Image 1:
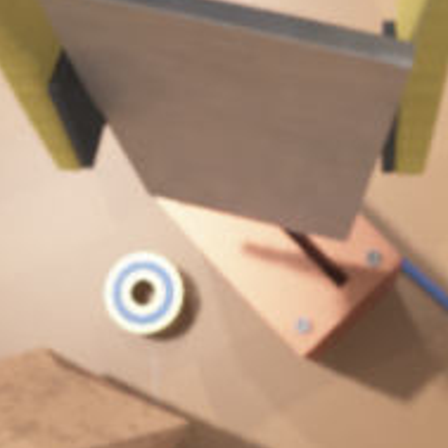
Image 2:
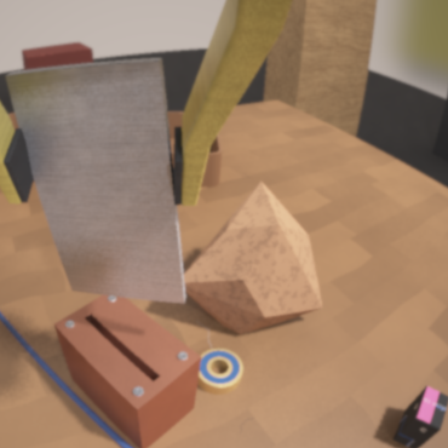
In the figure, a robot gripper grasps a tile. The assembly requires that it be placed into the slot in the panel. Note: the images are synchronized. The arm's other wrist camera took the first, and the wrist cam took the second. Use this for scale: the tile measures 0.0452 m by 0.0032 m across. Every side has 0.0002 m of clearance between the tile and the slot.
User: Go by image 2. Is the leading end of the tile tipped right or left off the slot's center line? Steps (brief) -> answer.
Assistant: Leading end at (126, 294)
50 mm back along its center line: (100, 184)
If it were straight, that would be at (117, 181)
The difference has a component of 17.0 px left
At about 3.27 px/mm, that's 17.0 / 3.27 = 5.2 mm
Its top leans asin(5.2 / 50) = 6° that way, so its leading end points right
Answer: Right
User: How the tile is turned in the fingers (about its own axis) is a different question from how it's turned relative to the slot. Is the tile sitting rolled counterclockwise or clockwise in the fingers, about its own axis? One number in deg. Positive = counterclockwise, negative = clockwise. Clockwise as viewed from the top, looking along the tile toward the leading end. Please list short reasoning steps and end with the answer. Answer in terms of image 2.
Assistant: Across its leading end, its midline runs from (73, 288) to (185, 300)
Square in the fingers, that would run from (70, 296) to (185, 291)
So it's rolled about 11° clockwise
Answer: -11
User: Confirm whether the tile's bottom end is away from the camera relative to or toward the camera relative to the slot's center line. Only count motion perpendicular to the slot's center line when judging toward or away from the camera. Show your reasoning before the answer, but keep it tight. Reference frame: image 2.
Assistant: Image 2: leading end at (126, 294), slot at (119, 345)
Image 1: leading end at (248, 213), slot at (282, 220)
Let g be the gap along the axis, d the offset away from image 2's camera, and s the offset to the right in image 2
s ≈ 5.3 mm
In image 2 it looks 19.0 mm out along the axis: 0.58 g + 0.81 d - 0.02 s = 19.0
In image 1 it looks 4.5 mm out along the axis: 0.25 g - 0.93 d + 0.28 s = 4.5
Solving: g = 27.2 mm, d = 4.1 mm
Answer: Away
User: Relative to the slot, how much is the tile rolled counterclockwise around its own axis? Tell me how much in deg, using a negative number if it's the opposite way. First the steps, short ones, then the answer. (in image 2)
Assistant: Across its leading end, its midline runs from (73, 288) to (185, 300)
Matched to the slot, that would run from (92, 267) to (168, 326)
So it's rolled about 34° counterclockwise
Answer: 34
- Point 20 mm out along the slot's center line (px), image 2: (115, 316)
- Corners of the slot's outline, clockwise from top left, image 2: (84, 317), (90, 313), (160, 375), (153, 381)
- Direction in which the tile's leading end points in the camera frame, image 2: [0.10, 0.85, 0.51]
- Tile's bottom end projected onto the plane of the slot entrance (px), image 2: (130, 336)
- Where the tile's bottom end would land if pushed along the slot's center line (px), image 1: (264, 238)
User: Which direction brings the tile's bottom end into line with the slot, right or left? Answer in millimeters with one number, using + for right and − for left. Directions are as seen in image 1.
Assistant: 4.6
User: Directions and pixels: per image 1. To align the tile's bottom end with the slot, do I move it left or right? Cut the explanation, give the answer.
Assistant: Right
